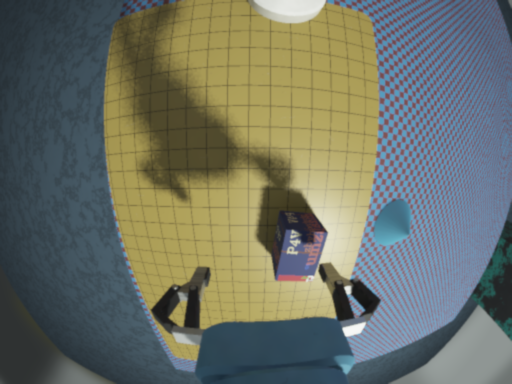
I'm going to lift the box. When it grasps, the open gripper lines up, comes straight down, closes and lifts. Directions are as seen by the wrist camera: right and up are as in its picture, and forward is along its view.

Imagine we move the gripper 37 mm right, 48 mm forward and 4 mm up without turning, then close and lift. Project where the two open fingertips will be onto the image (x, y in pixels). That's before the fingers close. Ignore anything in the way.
(253, 251) and (336, 246)

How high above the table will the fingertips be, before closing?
26 mm

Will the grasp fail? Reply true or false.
false

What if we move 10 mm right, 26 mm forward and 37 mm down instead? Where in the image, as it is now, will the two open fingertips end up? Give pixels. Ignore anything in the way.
(227, 293) and (317, 289)

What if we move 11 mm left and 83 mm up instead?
(195, 175) and (309, 174)

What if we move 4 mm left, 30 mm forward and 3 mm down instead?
(213, 262) and (306, 260)

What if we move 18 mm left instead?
(191, 269) and (299, 268)

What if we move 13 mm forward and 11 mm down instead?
(214, 275) and (313, 272)

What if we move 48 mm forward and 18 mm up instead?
(219, 238) and (306, 236)

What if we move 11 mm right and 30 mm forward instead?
(227, 260) and (320, 256)

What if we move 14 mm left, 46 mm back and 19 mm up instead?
(173, 268) and (320, 266)
